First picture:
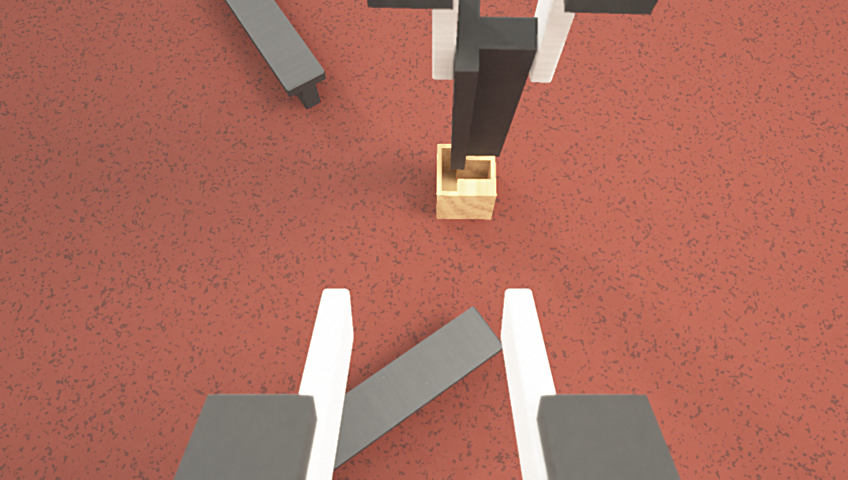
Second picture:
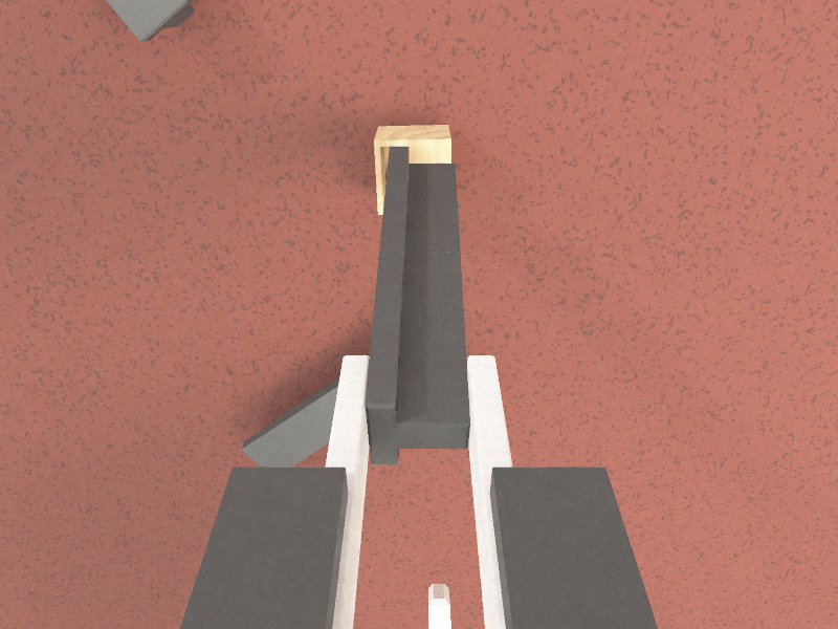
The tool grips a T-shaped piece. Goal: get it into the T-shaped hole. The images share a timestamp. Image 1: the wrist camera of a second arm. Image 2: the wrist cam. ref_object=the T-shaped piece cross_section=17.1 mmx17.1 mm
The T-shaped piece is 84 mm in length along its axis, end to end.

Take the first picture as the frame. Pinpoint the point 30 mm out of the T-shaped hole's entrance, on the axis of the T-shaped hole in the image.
(471, 122)

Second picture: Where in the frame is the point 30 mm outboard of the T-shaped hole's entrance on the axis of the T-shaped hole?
(412, 212)

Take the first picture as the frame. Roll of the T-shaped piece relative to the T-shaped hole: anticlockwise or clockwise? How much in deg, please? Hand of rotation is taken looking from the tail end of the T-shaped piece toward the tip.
Clockwise, 1.3 deg

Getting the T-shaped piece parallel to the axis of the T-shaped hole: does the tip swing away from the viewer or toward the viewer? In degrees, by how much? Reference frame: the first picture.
Toward, 15.6 deg

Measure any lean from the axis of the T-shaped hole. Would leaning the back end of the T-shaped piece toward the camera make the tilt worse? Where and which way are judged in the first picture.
Yes

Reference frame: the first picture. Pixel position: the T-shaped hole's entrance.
(466, 169)

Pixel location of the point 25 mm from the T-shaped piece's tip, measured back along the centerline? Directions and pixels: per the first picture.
(479, 123)

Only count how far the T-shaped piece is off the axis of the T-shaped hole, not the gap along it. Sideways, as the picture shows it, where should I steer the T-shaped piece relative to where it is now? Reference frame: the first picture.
Further left

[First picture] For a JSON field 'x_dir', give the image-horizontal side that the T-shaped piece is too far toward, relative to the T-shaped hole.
right

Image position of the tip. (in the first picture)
(475, 146)

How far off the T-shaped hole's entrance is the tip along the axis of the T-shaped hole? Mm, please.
9.7 mm

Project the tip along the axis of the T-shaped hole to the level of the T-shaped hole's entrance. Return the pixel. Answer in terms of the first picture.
(473, 160)

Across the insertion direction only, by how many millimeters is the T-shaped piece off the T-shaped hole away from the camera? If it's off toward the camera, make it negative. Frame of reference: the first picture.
+3.9 mm

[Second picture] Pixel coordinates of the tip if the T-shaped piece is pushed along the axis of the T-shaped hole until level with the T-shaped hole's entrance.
(422, 165)

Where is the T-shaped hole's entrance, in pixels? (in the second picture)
(413, 178)

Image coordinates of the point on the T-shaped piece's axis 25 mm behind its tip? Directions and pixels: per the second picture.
(421, 229)

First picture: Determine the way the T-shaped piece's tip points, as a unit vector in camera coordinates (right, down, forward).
[0.03, 0.11, 0.99]

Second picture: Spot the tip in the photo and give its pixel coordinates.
(422, 174)
